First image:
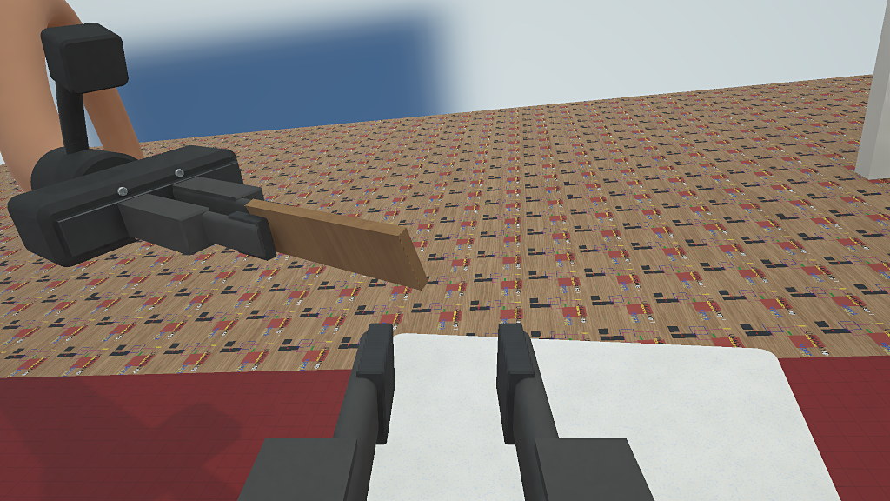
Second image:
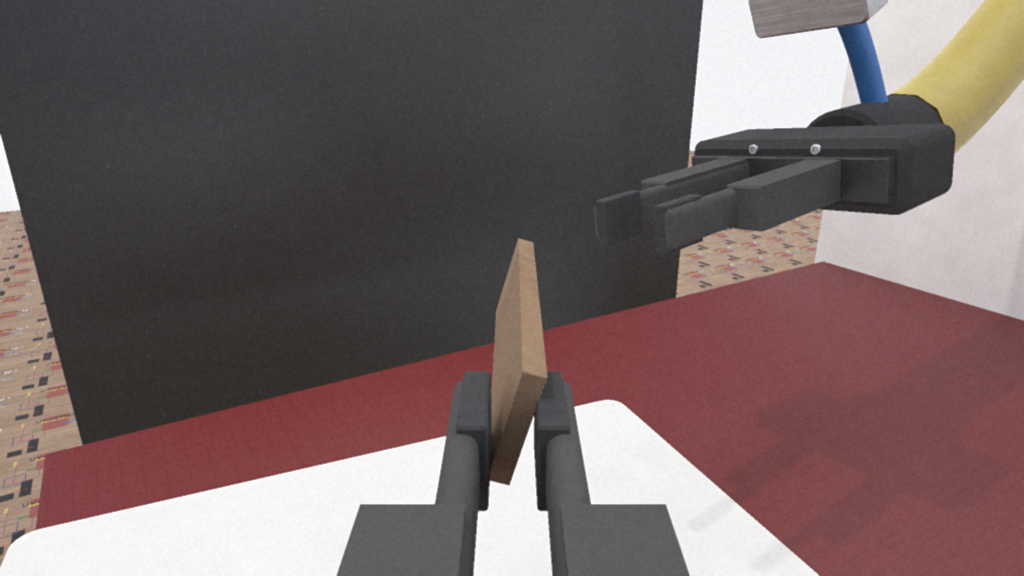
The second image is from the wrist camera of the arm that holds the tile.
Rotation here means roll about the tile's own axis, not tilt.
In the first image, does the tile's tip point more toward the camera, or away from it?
Toward

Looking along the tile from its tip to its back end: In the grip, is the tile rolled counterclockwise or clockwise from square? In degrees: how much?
Counterclockwise, 16 degrees

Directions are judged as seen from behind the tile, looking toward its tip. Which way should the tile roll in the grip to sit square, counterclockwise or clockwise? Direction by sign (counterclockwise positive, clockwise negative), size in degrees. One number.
16

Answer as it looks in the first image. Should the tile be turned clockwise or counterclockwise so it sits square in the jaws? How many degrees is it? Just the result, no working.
Clockwise, 16 degrees
